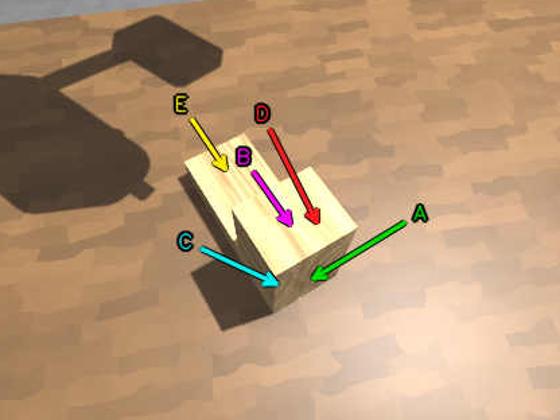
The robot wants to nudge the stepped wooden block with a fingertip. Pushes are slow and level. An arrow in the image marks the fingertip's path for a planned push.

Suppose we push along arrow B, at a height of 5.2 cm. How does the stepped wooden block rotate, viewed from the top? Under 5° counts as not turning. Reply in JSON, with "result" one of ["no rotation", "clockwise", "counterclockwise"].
{"result": "no rotation"}

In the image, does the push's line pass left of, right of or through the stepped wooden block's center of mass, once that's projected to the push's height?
Through it

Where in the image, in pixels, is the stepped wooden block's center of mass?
[273, 227]

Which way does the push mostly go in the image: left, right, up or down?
down

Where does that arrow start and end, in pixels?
From [254, 172] to [289, 223]
